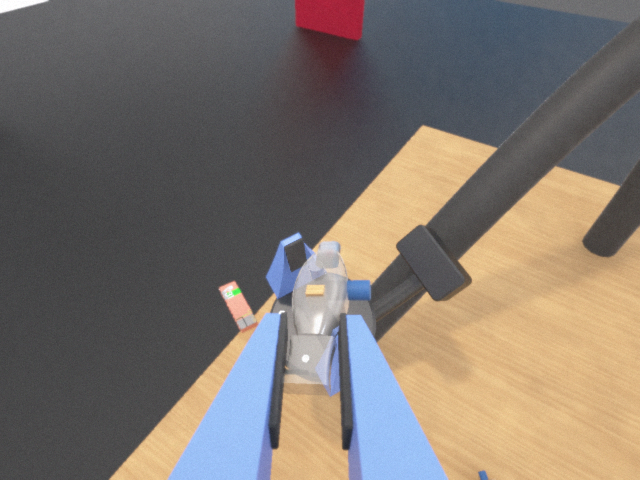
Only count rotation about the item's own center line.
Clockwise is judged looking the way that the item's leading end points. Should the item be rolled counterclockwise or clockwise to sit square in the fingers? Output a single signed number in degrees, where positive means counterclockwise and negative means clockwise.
-11

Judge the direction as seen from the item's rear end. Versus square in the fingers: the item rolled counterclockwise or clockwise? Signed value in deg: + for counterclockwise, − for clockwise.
+11
